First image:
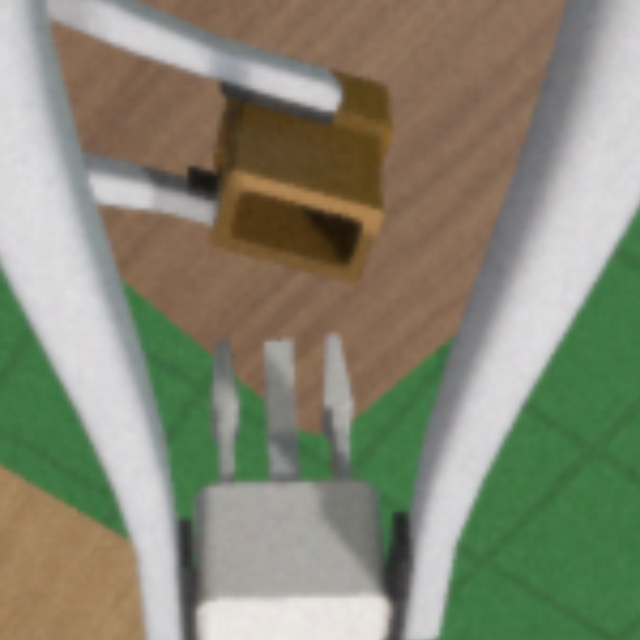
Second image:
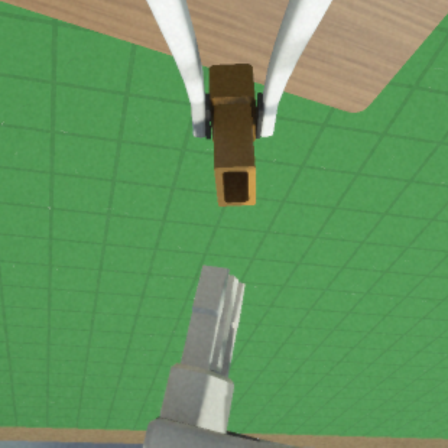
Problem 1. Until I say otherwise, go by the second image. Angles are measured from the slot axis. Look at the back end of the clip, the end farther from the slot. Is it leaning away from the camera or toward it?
Away
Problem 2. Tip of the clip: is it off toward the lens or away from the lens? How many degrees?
Toward the lens, 9°
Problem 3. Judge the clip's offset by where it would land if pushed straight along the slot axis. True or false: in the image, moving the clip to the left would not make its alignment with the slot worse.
False
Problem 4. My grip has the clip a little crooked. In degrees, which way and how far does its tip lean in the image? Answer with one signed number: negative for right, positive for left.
-13°
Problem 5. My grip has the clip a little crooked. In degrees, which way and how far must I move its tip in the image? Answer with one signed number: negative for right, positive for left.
13°
